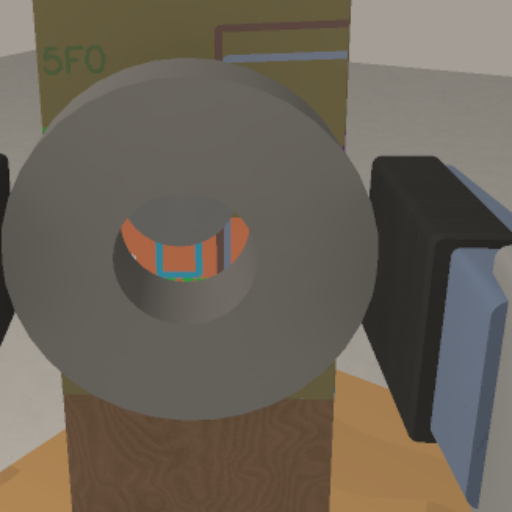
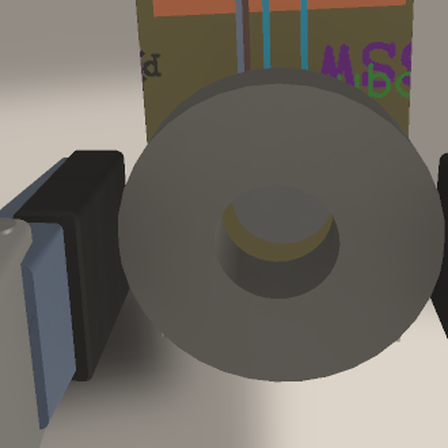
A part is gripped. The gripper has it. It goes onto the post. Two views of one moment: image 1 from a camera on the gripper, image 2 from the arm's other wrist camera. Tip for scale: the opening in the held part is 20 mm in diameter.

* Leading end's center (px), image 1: (184, 223)
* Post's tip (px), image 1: (178, 192)
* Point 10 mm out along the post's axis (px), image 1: (177, 214)
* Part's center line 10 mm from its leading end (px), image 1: (184, 249)
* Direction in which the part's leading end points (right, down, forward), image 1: [0.12, -0.31, 0.94]
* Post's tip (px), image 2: (282, 197)
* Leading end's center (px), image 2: (276, 211)
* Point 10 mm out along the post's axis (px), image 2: (282, 217)
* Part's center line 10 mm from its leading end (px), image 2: (276, 233)
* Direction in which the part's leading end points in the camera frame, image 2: [0.12, -0.31, 0.94]
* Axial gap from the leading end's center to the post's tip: 10 mm
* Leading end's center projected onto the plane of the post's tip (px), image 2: (276, 191)
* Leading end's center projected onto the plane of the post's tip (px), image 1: (184, 200)
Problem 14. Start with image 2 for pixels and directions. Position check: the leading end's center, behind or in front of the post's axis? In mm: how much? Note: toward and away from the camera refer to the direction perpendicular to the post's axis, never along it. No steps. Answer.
In front, 1 mm
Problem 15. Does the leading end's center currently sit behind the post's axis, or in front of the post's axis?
In front
